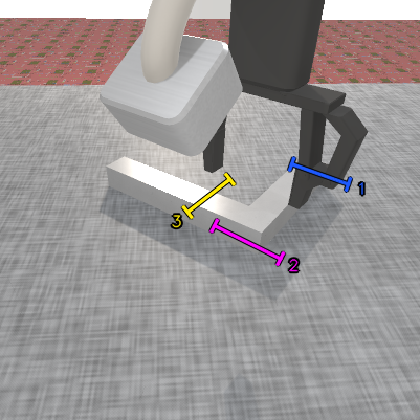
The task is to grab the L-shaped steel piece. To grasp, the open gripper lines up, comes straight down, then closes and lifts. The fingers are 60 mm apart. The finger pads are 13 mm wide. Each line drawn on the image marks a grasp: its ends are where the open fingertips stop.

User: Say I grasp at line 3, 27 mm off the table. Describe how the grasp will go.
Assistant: The fingers miss it, and close on air.
